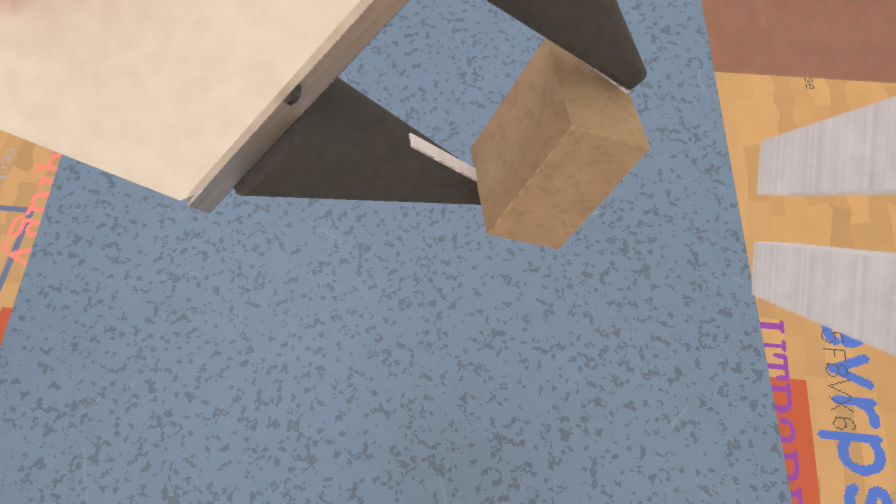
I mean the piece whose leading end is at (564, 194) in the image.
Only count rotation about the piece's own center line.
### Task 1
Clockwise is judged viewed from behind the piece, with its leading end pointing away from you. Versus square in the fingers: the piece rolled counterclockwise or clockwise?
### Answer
Clockwise
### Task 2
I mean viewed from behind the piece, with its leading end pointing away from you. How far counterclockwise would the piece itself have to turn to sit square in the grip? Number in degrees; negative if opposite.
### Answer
+16
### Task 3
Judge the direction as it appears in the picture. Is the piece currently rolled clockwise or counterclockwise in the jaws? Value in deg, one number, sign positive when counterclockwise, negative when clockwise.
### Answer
+16
